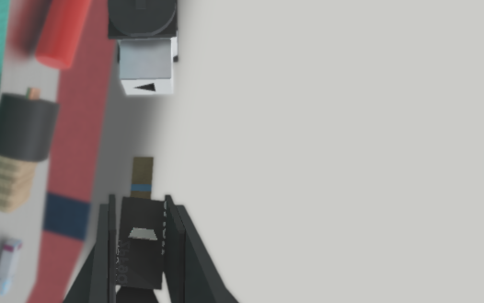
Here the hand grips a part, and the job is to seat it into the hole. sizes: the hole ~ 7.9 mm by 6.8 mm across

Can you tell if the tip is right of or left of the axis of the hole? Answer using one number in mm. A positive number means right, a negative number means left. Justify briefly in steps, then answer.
Tip at (146, 158), hole at (147, 87)
Gap along the axis ≈ 22.0 mm
Pushed straight in, it lands at (146, 83)
Its miss has a component of 0.6 px left
Scale that way ≈ 3.32 px/mm
Offset = 0.6 / 3.32 = 0.2 mm
Final answer: -0.2
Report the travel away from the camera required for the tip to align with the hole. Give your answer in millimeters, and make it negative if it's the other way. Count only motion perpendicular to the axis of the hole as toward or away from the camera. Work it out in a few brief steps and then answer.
Tip at (146, 158), hole at (147, 87)
Gap along the axis ≈ 22.0 mm
Pushed straight in, it lands at (146, 83)
Its miss has a component of 3.7 px closer to the camera
Scale that way ≈ 1.15 px/mm
Offset = 3.7 / 1.15 = 3.2 mm
Final answer: 3.2
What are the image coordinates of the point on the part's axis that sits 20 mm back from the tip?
(140, 234)
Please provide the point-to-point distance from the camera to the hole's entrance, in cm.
14.4 cm
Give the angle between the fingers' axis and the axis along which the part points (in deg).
65
